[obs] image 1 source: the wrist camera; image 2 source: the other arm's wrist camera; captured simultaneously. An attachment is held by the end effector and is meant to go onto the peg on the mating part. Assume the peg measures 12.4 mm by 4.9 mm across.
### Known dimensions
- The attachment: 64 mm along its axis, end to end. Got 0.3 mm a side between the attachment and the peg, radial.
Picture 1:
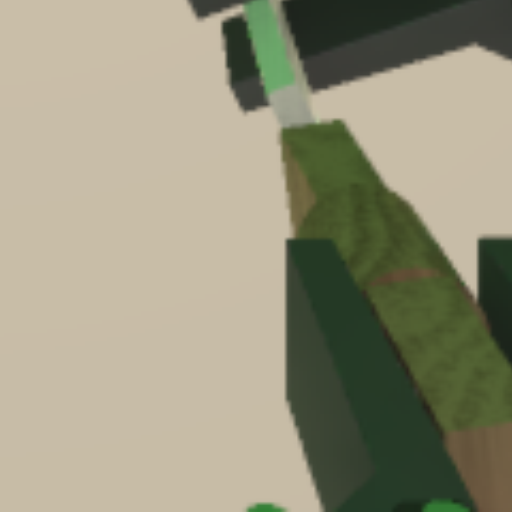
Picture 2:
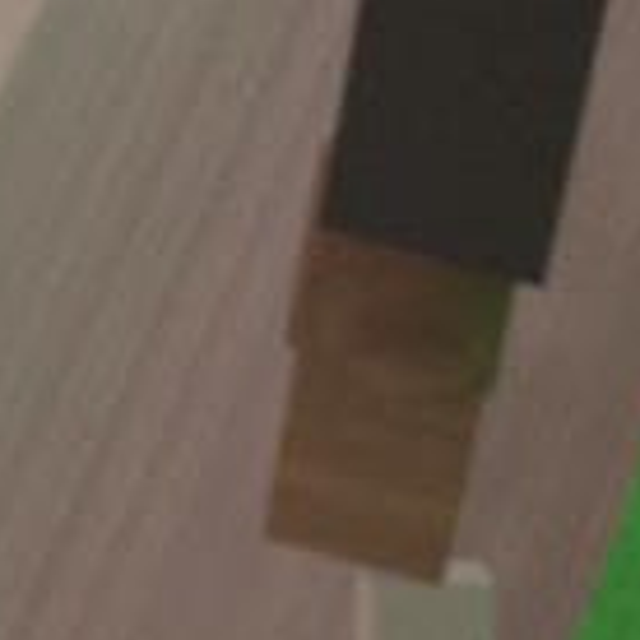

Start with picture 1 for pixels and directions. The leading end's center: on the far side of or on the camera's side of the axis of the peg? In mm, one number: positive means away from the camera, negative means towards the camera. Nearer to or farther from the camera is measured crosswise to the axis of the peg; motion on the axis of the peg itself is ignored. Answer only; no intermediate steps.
7.3

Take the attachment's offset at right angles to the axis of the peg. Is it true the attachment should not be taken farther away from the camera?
Yes

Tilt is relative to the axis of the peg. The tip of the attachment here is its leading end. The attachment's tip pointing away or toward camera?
away

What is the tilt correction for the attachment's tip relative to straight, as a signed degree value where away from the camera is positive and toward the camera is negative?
-8°

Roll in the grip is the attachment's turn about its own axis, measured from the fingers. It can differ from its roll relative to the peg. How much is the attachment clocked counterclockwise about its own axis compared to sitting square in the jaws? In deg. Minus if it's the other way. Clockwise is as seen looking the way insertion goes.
8

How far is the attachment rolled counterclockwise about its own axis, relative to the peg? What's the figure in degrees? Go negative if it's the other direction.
-18

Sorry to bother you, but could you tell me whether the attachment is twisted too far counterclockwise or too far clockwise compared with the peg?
Clockwise

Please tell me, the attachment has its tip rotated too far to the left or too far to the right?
Too far to the left.
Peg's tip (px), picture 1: (298, 124)
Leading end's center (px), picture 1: (318, 181)
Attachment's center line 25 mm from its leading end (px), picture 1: (375, 281)
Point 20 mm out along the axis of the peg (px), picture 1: (326, 218)
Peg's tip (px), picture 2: (425, 572)
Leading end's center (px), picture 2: (351, 538)
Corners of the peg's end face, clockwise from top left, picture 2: (355, 560), (477, 560), (497, 584), (371, 584)
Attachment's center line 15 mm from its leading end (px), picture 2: (379, 402)
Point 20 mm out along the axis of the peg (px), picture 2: (430, 376)
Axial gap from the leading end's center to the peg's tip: 3.2 mm
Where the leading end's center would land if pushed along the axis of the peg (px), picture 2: (350, 569)
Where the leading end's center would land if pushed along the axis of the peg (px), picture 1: (314, 167)

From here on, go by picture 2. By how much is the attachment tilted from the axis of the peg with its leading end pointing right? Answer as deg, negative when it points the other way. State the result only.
-9

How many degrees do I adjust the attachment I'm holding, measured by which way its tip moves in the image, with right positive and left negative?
9°
